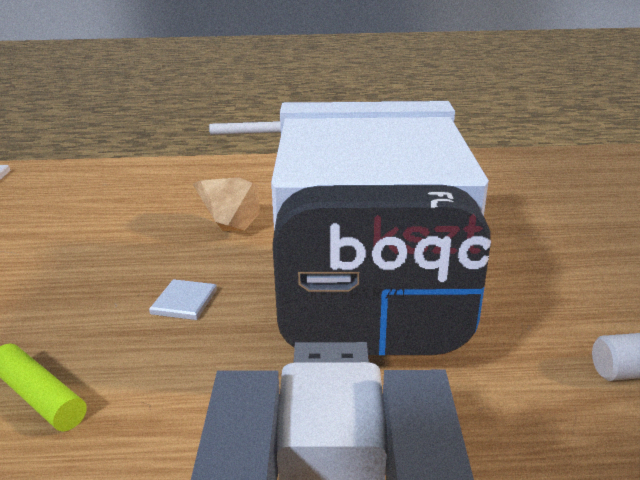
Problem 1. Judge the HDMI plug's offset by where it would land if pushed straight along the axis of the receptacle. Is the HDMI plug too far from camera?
No
